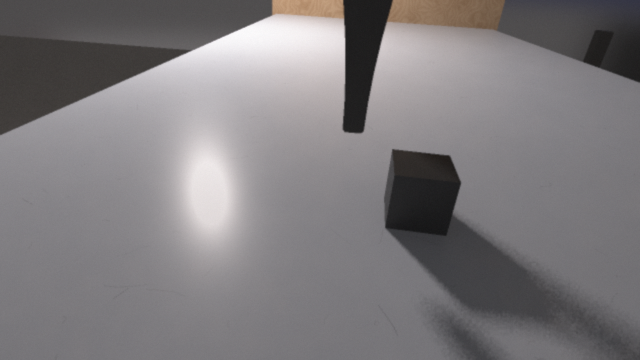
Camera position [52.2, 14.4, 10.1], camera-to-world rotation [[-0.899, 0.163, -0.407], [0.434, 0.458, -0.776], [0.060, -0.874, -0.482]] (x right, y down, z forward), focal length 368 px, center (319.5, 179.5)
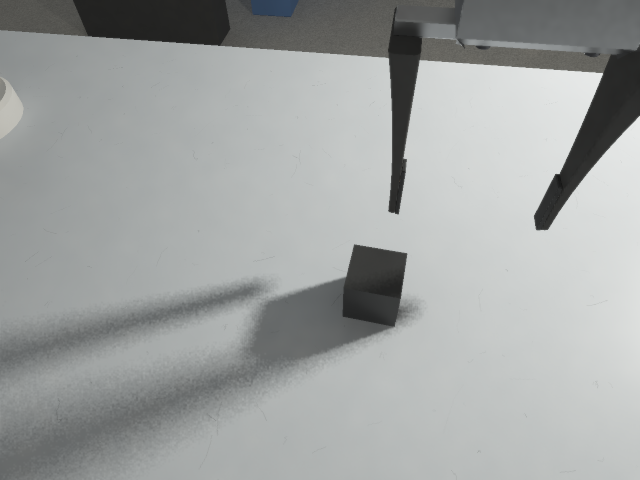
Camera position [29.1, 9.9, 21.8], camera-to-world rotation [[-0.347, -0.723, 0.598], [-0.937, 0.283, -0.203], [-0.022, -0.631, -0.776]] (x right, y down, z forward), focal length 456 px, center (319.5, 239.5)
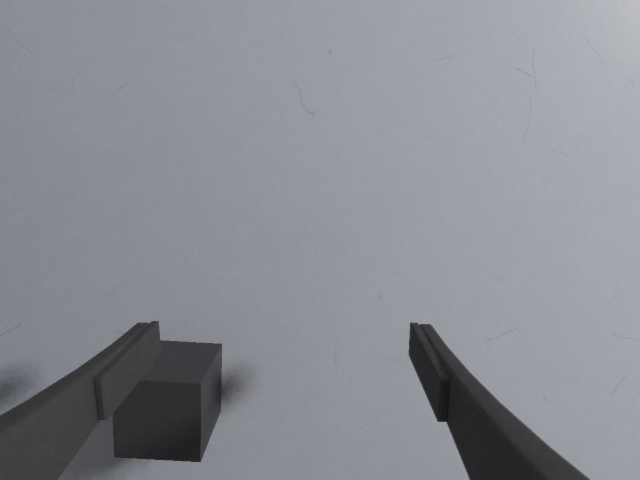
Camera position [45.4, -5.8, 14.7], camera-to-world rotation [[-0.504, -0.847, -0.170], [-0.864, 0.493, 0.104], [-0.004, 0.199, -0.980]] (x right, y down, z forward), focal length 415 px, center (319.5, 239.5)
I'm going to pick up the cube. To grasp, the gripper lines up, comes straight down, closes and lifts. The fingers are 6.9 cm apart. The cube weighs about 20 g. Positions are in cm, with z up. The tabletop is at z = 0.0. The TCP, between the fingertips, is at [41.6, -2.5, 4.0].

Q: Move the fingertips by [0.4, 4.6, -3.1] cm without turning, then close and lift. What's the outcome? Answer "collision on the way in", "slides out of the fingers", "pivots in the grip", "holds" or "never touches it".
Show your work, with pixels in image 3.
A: Open fingertips: [82, 350] and [273, 351]
Their height above the table: 0.8 cm
Way in: clear.
The fingers overlap it by 2.0 cm from their tips.
Width at the pads: 2.8 cm
Once gripped, the pads press on it head-on.
Weight: about 20 g
Center of mass: [172, 396], 1.3 cm horizontally from the middle of where it's gripped
The pads can hold that.
Answer: holds

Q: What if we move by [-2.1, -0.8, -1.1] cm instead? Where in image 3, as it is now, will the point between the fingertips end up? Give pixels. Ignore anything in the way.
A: [343, 364]

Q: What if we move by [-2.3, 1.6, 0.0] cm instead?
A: [278, 427]

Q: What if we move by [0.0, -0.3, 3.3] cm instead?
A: [281, 403]

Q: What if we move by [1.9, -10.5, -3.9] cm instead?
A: [532, 94]

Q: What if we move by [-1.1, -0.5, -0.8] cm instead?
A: [319, 349]

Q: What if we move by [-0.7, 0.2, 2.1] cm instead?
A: [283, 404]

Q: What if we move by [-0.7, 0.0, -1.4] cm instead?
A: [299, 335]
